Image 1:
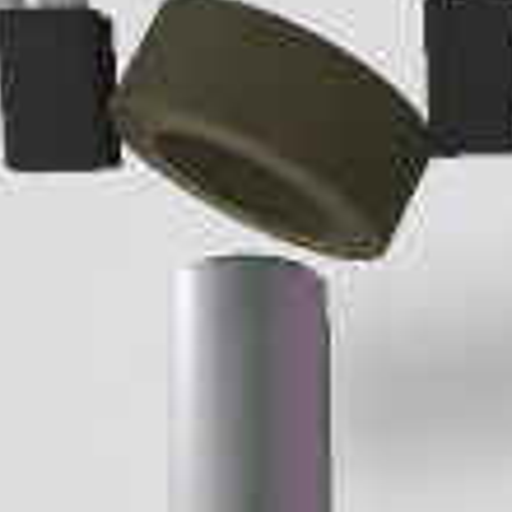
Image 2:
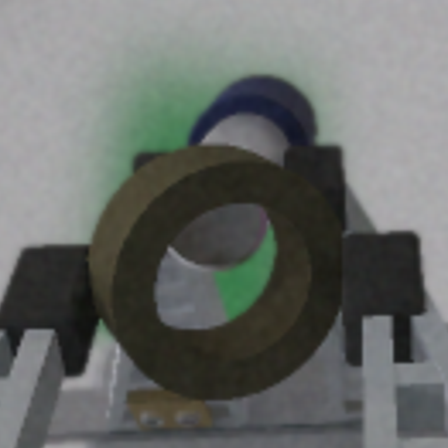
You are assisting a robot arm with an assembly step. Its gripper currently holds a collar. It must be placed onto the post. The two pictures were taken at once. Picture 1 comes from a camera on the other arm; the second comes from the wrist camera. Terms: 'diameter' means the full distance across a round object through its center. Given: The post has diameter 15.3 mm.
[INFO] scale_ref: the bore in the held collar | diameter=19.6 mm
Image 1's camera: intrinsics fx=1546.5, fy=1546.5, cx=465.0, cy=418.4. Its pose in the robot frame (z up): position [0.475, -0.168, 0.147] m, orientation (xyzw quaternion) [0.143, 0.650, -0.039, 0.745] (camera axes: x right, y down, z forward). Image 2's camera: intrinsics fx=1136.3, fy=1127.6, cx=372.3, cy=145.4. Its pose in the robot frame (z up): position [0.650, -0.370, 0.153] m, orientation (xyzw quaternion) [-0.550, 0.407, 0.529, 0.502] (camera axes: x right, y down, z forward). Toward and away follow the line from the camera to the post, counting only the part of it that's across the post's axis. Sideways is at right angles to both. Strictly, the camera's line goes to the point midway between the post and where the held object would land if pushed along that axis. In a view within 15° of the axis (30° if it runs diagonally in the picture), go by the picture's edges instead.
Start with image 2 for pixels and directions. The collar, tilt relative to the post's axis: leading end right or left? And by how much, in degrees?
24 deg left
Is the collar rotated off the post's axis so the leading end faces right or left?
Left
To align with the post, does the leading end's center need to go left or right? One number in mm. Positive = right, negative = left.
-2
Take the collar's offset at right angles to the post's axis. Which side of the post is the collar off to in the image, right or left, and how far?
Right, 2 mm
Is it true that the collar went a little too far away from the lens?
Yes
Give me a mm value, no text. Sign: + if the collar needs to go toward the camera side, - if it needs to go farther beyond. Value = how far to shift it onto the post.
2
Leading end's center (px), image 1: (245, 186)
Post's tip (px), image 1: (249, 278)
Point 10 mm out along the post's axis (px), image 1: (248, 182)
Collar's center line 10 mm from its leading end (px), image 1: (290, 97)
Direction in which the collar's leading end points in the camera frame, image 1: [-0.42, 0.89, -0.18]
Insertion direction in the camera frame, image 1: [0.04, 0.97, -0.25]
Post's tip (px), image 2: (210, 219)
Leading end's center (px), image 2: (203, 256)
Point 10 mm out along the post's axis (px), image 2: (200, 238)
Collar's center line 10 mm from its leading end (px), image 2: (231, 279)
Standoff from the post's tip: 8 mm
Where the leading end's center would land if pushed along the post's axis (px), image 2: (212, 240)
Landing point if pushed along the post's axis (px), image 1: (246, 268)
